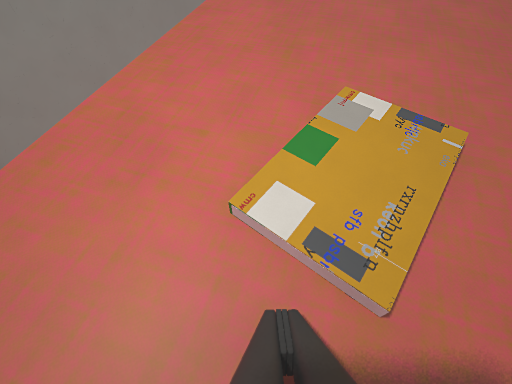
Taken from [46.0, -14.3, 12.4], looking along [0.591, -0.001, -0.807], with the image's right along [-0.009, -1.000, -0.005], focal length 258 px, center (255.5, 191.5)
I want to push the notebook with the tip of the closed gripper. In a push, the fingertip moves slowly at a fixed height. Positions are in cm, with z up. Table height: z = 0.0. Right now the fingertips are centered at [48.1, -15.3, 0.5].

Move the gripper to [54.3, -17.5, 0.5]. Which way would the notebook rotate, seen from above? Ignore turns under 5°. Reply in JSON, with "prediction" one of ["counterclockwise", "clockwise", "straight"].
{"prediction": "clockwise"}

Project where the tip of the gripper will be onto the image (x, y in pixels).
[312, 197]

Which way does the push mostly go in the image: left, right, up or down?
up

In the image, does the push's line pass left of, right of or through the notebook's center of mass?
Left of it

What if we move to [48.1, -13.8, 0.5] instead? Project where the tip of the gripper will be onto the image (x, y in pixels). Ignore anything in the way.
[243, 319]
